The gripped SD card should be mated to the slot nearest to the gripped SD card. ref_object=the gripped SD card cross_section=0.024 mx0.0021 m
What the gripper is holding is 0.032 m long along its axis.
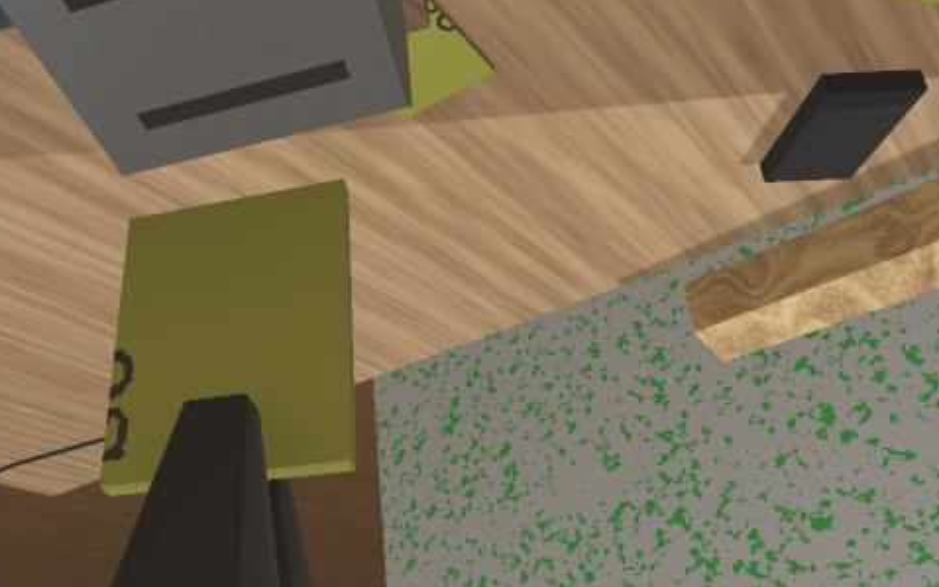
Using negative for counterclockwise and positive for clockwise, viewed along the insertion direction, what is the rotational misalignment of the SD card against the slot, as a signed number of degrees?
+3°

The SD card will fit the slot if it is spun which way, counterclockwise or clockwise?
counterclockwise

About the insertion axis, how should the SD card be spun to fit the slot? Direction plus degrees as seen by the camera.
CCW 3°

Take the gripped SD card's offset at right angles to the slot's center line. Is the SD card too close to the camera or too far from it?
Too far
